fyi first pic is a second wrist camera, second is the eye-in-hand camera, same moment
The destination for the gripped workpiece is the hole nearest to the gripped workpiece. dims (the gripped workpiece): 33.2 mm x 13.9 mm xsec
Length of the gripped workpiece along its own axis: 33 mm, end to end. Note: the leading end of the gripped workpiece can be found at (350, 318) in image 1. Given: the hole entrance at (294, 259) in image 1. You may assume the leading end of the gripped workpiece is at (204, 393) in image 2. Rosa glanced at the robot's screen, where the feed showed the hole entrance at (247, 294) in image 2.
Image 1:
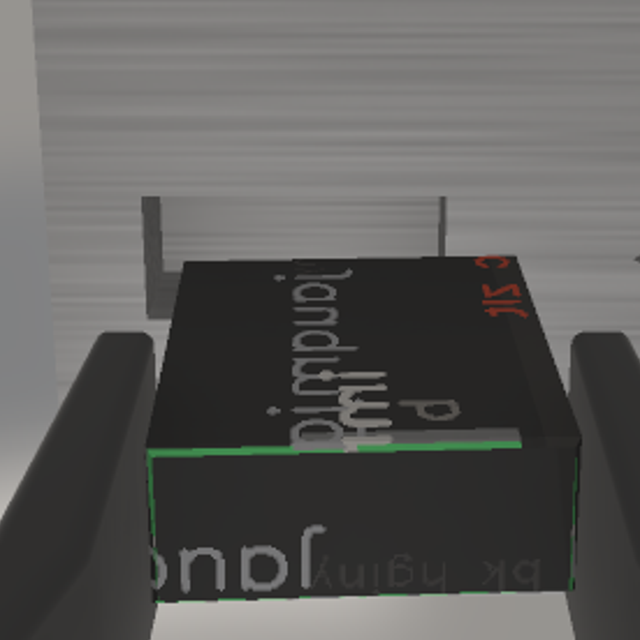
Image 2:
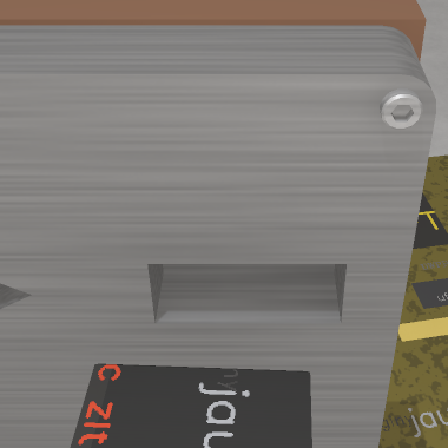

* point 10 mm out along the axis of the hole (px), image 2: (246, 340)
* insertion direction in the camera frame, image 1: [0.00, -0.25, 0.97]
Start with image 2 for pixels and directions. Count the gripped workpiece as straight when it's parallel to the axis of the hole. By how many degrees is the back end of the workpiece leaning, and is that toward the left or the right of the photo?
2°, toward the left.
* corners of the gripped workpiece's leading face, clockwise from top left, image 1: (190, 263), (509, 258), (506, 371), (194, 378)
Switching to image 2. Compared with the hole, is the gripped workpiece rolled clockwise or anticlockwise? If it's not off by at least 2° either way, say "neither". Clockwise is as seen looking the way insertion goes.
neither
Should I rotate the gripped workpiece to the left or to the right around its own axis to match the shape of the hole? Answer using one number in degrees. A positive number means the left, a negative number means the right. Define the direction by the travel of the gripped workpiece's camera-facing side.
0
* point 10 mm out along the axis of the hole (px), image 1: (290, 298)
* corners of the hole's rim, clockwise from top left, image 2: (147, 263), (346, 263), (340, 323), (155, 323)
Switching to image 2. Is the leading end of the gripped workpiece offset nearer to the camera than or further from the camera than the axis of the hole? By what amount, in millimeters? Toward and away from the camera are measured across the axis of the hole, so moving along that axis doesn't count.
2.5 mm further
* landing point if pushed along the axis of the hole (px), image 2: (211, 302)
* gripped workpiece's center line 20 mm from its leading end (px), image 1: (358, 428)
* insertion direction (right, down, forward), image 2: [0.00, -0.54, 0.84]
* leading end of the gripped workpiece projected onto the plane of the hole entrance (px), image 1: (352, 242)
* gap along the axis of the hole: 18.6 mm
